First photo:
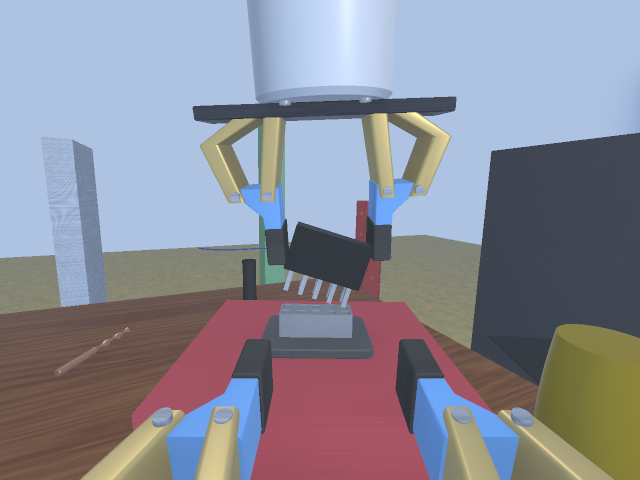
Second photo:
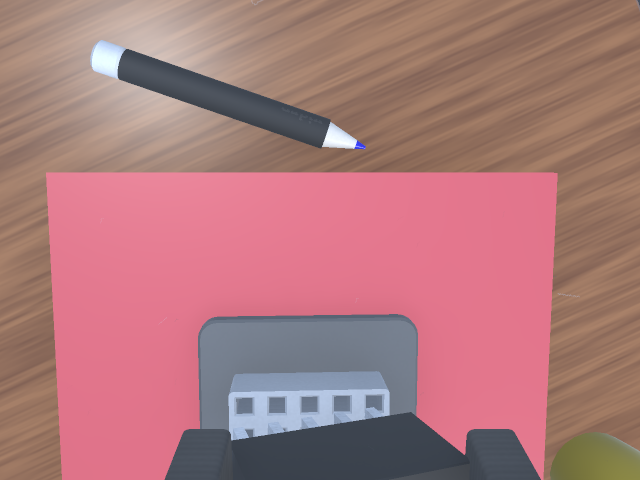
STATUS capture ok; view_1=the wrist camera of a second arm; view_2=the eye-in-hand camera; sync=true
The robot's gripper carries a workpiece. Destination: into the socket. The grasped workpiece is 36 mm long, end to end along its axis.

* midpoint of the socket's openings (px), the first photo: [316, 309]
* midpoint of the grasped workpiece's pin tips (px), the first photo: [314, 295]
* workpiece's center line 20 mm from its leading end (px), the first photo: [325, 261]
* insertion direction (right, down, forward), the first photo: [-0.02, 0.99, 0.16]
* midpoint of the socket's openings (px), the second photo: [309, 420]
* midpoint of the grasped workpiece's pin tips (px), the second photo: [306, 438]
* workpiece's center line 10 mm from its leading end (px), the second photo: [321, 458]
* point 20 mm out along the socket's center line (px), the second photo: [313, 460]
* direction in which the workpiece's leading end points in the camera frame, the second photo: [-0.34, -0.11, 0.93]
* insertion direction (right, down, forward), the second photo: [-0.06, -0.11, 0.99]
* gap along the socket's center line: 8.1 mm
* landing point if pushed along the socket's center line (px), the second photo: [305, 423]
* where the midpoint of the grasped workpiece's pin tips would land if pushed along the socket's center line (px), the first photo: [314, 309]
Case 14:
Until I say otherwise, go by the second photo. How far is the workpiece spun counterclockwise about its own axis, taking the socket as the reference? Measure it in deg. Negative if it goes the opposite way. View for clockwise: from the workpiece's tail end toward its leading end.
0
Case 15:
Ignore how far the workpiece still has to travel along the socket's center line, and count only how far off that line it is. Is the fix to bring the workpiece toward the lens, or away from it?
Toward the lens, 0.6 mm.
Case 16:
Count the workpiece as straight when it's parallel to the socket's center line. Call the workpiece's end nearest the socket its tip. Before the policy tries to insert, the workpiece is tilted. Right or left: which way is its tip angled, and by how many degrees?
Left, 17 degrees
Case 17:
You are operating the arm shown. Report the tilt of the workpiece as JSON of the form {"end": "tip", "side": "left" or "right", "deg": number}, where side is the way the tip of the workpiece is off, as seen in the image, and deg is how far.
{"end": "tip", "side": "left", "deg": 17}
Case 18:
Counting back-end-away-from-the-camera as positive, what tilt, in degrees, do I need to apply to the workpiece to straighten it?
-2 degrees
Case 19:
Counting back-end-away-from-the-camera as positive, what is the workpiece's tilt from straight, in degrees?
2 degrees
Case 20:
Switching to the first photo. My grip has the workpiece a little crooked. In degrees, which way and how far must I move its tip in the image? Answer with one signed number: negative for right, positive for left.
-17°
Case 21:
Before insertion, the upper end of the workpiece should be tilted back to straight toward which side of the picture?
Left
